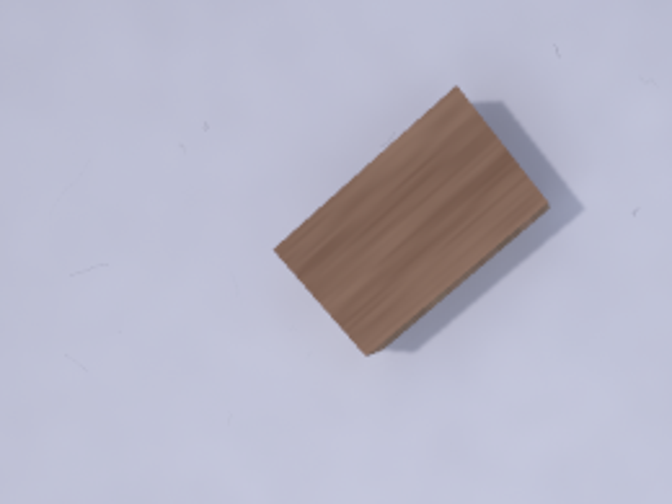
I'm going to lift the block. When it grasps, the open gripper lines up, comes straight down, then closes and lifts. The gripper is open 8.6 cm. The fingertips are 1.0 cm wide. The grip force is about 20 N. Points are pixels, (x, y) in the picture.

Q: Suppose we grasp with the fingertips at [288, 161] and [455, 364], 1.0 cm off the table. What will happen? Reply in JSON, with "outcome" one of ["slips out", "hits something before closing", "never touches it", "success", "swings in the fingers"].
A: {"outcome": "success"}
